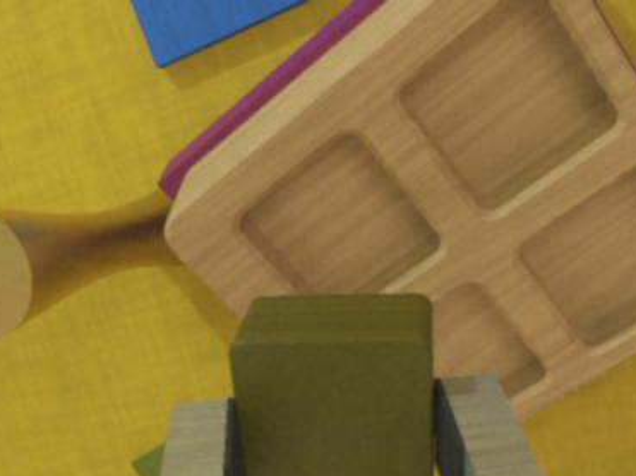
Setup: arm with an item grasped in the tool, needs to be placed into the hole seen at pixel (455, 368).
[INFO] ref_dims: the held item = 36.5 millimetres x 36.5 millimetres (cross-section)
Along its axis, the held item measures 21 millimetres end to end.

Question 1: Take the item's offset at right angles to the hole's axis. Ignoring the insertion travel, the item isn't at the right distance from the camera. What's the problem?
It's too close to the camera.
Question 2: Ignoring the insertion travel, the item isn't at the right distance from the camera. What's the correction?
Move it farther from the camera.
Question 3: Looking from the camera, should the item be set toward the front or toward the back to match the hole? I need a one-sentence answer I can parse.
It should be set toward the back.
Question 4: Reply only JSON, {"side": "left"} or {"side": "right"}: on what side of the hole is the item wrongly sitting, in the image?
{"side": "left"}
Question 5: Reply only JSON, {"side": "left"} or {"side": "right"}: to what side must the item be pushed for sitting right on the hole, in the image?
{"side": "right"}
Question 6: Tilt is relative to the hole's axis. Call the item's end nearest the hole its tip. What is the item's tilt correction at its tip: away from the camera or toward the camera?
The tip needs 6° toward the camera.
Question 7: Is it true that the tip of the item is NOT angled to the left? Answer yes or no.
yes
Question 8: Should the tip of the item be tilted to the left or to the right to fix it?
The tip should be tilted to the left.
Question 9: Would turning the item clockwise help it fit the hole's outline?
No.
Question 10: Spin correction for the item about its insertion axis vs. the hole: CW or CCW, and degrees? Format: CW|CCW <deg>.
CCW 35
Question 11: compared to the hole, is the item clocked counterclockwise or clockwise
clockwise
